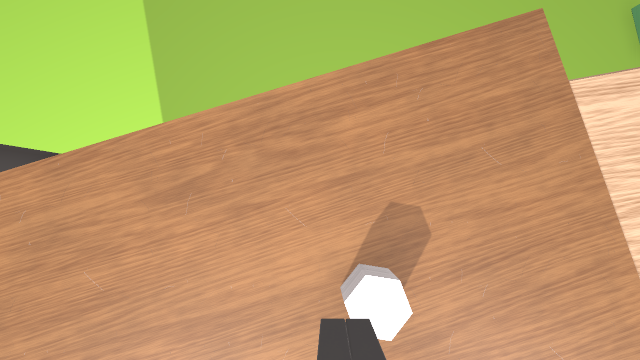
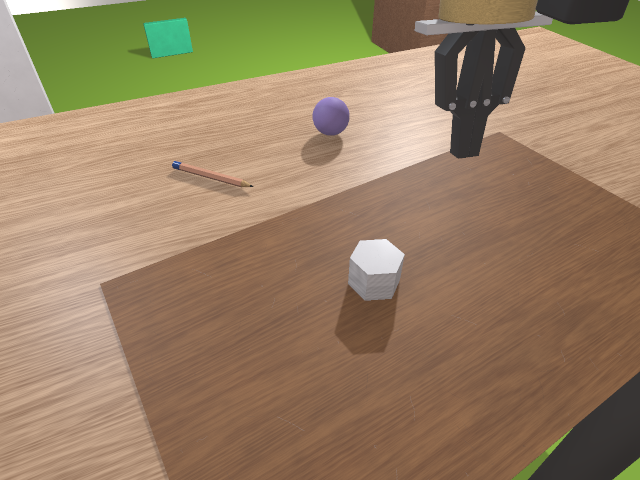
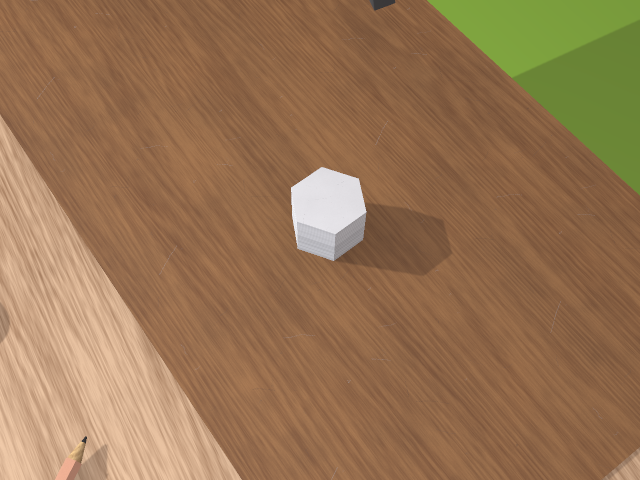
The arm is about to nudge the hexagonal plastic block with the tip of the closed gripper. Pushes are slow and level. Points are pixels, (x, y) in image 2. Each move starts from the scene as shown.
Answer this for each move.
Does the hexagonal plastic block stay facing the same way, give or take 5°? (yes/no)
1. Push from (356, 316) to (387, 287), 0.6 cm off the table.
no
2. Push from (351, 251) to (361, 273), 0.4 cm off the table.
no
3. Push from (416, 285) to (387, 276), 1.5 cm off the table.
yes
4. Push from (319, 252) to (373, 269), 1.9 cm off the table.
yes
